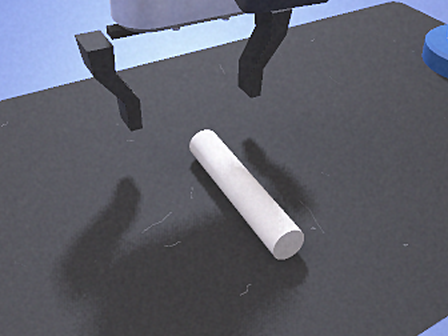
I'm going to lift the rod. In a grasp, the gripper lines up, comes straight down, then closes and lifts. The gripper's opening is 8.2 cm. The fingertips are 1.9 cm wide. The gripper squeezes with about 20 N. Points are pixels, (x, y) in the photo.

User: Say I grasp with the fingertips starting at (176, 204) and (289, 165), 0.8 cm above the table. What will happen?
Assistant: It's held firmly, and lifts cleanly.
